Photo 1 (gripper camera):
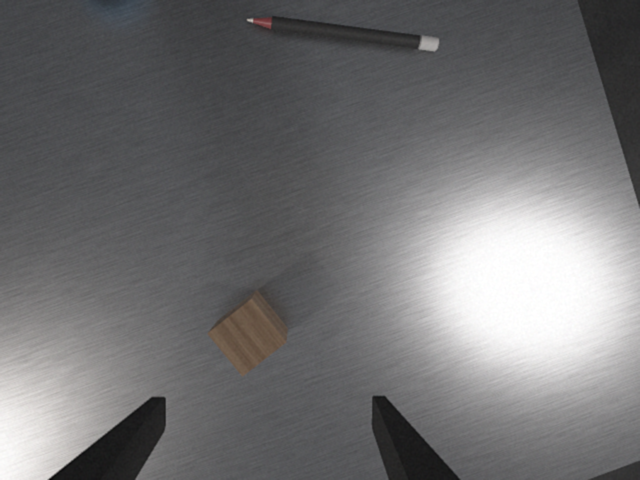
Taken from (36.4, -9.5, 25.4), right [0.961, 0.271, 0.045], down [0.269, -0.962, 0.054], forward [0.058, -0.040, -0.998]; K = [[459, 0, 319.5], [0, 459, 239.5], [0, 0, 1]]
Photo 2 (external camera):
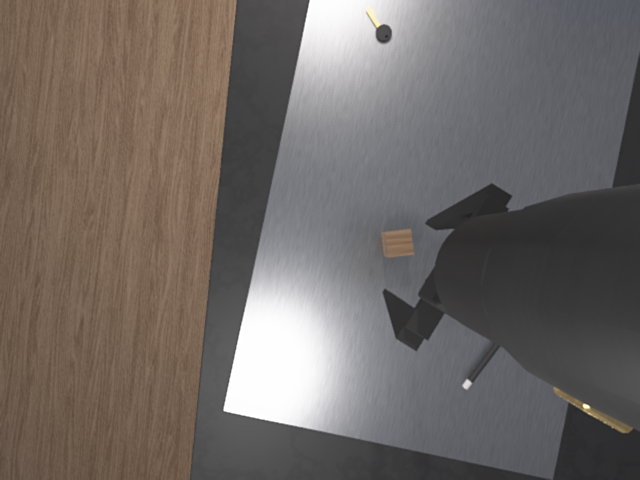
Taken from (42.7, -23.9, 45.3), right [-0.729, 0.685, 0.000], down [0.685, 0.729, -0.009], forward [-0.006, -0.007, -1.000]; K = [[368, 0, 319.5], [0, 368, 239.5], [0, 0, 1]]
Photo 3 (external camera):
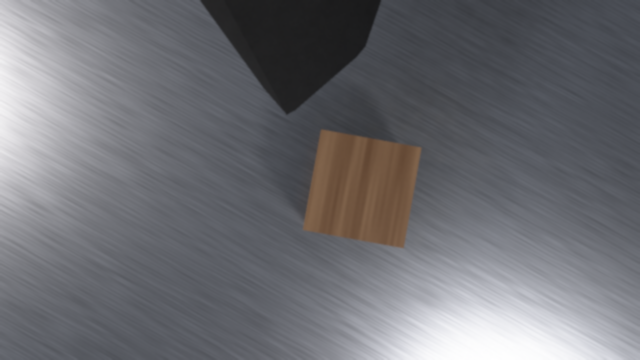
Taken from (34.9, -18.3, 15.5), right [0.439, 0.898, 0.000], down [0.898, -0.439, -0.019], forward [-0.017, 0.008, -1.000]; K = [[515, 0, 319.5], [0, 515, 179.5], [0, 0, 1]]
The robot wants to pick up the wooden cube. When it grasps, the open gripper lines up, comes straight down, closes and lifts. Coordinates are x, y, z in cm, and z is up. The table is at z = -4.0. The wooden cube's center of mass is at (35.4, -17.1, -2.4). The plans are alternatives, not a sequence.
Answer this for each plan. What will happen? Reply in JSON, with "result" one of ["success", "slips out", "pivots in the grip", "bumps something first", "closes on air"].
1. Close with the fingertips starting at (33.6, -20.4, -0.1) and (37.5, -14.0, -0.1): {"result": "closes on air"}
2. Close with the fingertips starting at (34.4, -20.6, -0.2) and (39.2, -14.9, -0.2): {"result": "closes on air"}
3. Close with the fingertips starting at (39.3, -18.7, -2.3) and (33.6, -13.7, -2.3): {"result": "success"}
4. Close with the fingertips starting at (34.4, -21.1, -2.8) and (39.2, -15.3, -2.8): {"result": "success"}
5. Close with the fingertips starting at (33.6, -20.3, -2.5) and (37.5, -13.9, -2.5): {"result": "success"}
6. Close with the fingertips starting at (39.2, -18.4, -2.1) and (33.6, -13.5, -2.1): {"result": "success"}
